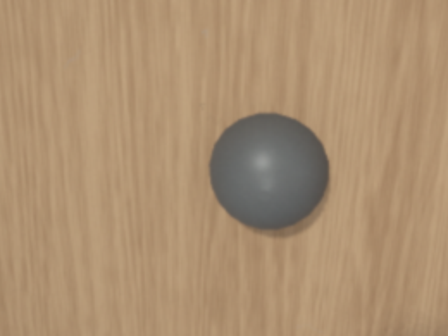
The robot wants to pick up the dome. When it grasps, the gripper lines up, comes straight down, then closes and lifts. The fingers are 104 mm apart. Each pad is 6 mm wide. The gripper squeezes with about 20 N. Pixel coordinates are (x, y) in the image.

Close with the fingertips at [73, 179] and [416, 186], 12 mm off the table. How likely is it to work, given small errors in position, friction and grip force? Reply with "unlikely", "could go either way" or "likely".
could go either way
